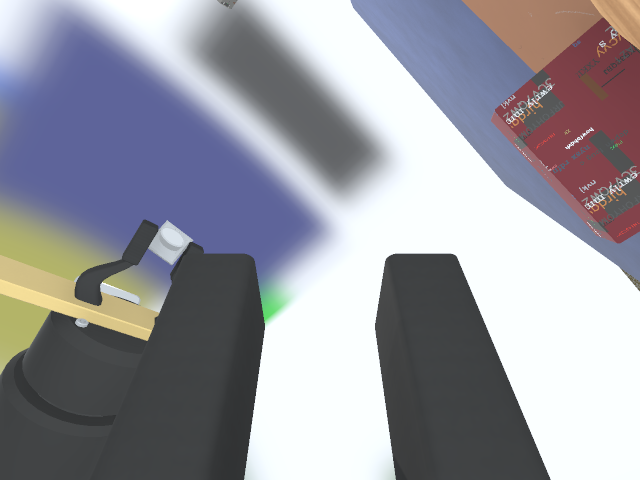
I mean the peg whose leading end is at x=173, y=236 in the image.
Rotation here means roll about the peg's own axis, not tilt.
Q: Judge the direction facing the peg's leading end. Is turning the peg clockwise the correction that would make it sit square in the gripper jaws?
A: no

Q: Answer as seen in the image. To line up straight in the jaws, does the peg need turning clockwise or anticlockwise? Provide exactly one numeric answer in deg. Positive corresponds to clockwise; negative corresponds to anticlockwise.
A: -13

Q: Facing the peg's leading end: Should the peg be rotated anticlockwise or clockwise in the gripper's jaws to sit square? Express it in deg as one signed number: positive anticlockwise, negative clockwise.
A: +13
